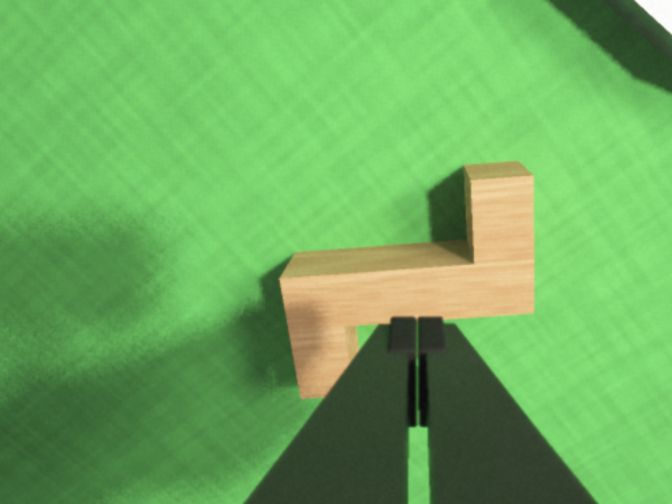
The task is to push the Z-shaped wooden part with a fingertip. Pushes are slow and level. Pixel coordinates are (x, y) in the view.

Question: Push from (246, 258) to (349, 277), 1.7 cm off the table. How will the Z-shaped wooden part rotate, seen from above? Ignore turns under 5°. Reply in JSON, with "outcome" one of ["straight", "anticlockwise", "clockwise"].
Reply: {"outcome": "straight"}
